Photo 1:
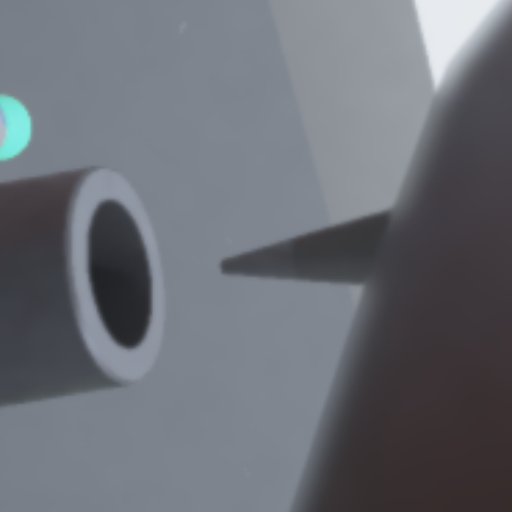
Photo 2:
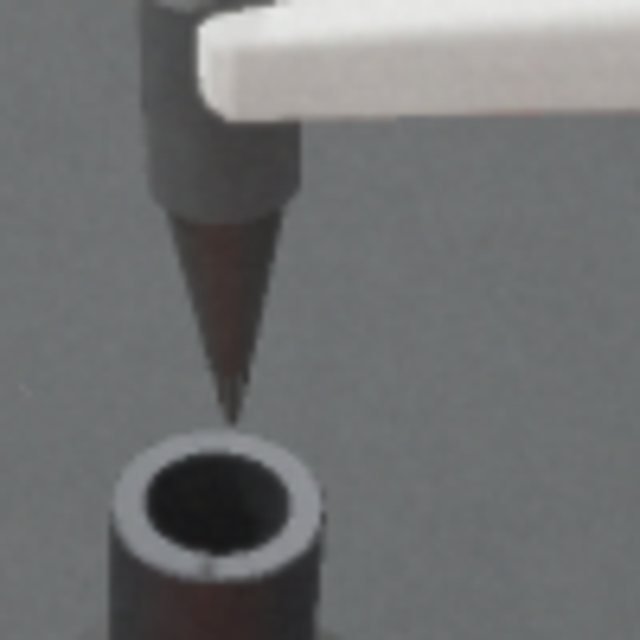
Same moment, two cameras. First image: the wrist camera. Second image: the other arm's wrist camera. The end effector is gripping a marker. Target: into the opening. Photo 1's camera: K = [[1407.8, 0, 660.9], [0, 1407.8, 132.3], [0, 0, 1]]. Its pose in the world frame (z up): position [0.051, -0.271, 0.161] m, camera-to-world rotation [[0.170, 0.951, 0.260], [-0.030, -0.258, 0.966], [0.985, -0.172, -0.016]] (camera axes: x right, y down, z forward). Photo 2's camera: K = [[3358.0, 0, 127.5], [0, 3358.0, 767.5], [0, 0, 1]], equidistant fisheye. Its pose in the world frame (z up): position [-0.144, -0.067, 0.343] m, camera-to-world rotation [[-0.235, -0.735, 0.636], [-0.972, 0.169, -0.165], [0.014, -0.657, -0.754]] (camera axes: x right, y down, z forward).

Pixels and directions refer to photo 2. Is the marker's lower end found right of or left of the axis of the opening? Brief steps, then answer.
Leading end at (232,421), opening at (217,502)
Gap along the axis ≈ 10.5 mm
Pushed straight in, it lands at (228,496)
Its miss has a component of 10.4 px right
Scale that way ≈ 9.77 px/mm
Offset = 10.4 / 9.77 = 1.1 mm
=> Right
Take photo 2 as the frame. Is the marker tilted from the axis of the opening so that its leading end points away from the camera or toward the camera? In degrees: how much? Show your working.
If it were straight, the marker would be seen about 47° from end-on
It's seen about 51° from end-on
Its back end leans 51 - 47 = 4° away from the camera, so its leading end points toward the camera
=> Toward, 4°
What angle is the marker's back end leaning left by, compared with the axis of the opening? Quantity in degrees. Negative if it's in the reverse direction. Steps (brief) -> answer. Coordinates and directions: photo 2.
Leading end at (232,421)
30 mm back along its center line: (223,176)
If it were straight, that would be at (243,188)
The difference has a component of 20.3 px left
At about 10.61 px/mm, that's 20.3 / 10.61 = 1.9 mm
Its back end leans asin(1.9 / 30) = 4° that way, so its leading end points right
=> 4
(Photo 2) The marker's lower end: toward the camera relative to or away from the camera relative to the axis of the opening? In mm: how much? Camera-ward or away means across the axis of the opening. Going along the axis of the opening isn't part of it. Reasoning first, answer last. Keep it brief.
Photo 2: leading end at (232,421), opening at (217,502)
Photo 1: leading end at (222,267), opening at (121,273)
Let g be the gap along the axis, d the offset away from photo 2's camera, and s the offset to the right in photo 2
s ≈ 1.1 mm
In photo 2 it looks 8.3 mm out along the axis: 0.72 g + 0.7 d = 8.3
In photo 1 it looks 1.1 mm across the axis (down is positive): 1.0 d = 1.1
Solving: g = 10.5 mm, d = 1.1 mm
=> Away, 1.1 mm
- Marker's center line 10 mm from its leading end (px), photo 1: (323,255)
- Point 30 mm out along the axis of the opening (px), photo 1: (415,222)
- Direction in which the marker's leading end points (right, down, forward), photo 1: [-0.99, 0.11, -0.05]
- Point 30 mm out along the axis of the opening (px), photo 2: (228,280)
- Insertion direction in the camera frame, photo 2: [-0.01, 0.66, 0.75]
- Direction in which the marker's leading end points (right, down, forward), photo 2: [0.05, 0.70, 0.71]
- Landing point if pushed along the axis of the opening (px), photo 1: (118,285)
